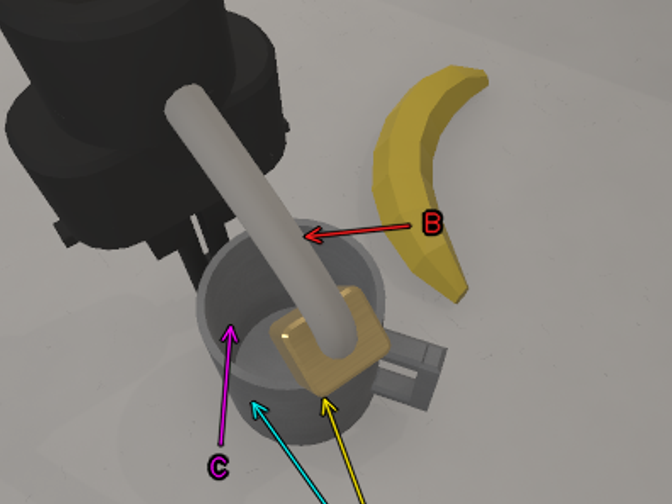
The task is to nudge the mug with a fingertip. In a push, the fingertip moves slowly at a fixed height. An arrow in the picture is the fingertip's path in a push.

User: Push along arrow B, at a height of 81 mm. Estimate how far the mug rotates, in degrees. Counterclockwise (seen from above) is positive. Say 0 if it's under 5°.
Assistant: 30
